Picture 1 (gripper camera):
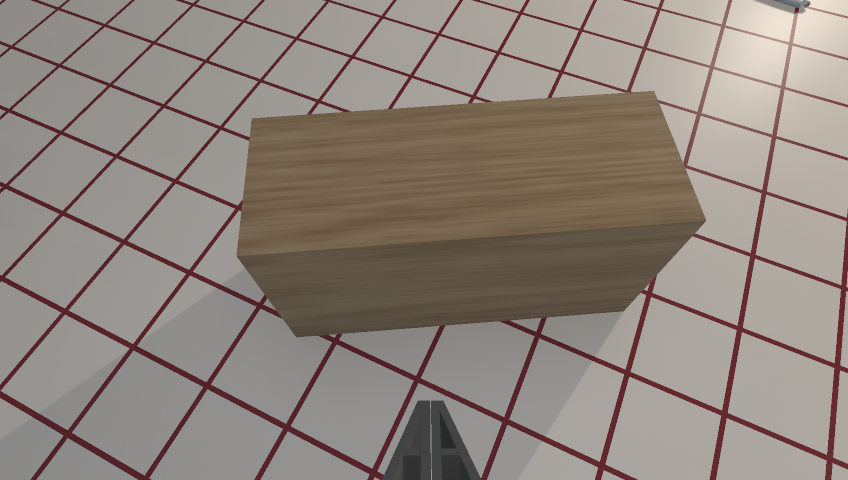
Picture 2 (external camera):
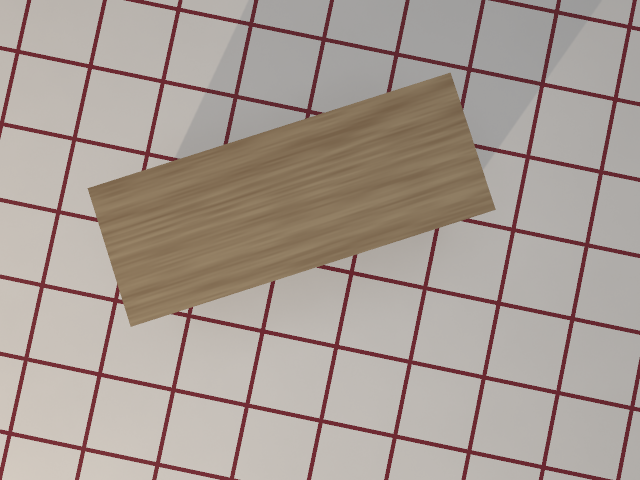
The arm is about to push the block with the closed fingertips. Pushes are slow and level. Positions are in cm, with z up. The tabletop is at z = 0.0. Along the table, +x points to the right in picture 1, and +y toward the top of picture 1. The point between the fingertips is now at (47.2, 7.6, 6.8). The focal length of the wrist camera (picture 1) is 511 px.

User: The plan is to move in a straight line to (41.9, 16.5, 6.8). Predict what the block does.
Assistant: It slides, and turns clockwise by about 30° (seen from above).

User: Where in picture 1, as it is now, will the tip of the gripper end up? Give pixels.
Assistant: (268, 143)

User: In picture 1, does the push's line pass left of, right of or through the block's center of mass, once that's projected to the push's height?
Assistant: Left of it

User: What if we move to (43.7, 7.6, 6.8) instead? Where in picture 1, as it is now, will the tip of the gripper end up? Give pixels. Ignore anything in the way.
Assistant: (288, 428)

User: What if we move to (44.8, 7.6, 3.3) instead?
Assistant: (352, 446)

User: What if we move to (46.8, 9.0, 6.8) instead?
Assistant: (416, 370)

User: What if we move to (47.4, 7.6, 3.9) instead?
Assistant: (438, 444)

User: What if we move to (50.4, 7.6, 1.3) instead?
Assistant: (526, 453)
